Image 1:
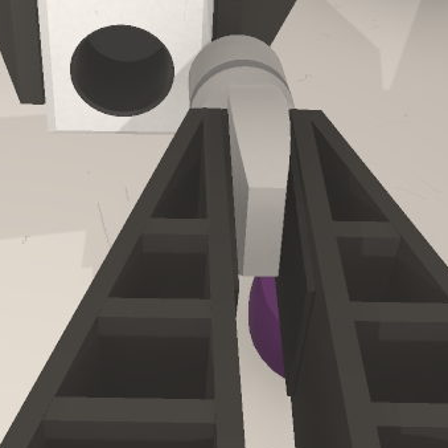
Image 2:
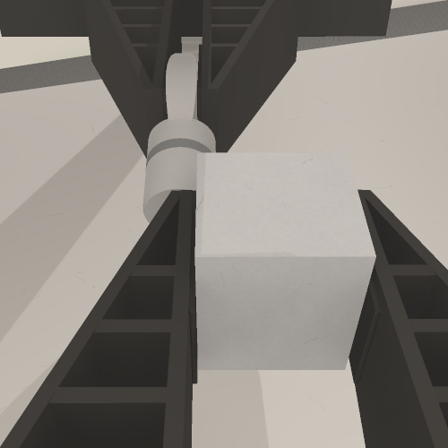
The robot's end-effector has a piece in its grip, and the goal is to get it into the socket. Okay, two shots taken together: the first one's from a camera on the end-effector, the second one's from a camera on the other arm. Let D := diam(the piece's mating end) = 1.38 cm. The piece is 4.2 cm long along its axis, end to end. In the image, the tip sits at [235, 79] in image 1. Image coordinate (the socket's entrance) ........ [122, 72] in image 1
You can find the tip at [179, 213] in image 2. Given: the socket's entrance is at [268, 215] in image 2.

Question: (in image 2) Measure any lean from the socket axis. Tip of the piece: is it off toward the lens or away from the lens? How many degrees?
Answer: Away from the lens, 8°
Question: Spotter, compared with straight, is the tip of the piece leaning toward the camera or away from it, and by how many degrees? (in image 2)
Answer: Away from the camera, 8°
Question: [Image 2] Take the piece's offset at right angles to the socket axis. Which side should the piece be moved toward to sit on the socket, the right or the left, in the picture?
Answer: right
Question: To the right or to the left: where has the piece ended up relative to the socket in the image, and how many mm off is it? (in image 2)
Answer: To the left, 16.5 mm
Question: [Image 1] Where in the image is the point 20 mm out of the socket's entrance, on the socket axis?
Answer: [115, 150]
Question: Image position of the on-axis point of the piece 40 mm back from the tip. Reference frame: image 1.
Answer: [261, 222]
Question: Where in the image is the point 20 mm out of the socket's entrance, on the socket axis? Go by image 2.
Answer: [261, 152]
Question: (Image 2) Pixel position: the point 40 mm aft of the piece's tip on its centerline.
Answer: [184, 80]
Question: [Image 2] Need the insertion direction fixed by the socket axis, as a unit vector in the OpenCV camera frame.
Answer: [0.00, 0.71, -0.71]
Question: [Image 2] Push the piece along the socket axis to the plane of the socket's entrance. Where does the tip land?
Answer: [179, 216]
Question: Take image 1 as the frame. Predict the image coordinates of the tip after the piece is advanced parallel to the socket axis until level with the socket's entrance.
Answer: [235, 75]
